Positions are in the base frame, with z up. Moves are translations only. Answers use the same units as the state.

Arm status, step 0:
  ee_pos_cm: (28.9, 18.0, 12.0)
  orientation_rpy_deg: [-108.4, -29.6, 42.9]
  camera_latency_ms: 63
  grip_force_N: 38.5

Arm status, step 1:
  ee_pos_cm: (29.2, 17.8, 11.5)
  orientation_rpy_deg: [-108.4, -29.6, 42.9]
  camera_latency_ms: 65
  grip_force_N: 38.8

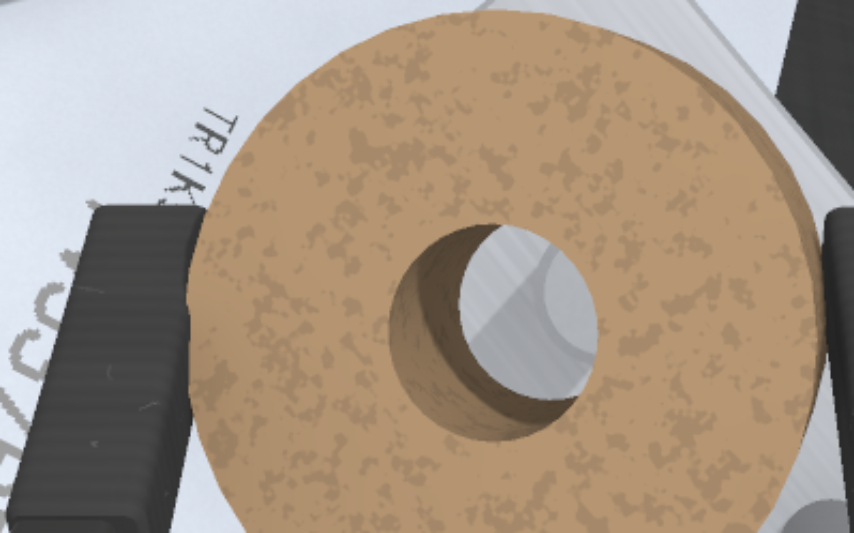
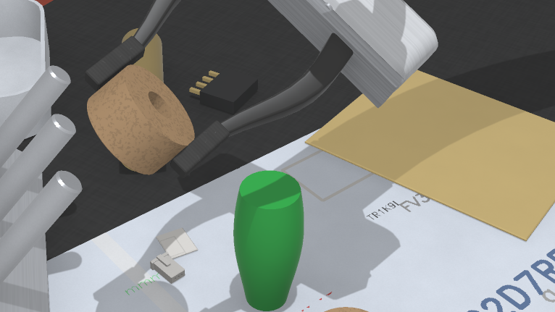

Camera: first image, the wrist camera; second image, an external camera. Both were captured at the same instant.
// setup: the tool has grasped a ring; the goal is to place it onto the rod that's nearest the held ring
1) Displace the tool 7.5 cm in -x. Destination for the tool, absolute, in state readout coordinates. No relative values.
(21.7, 17.8, 11.5)
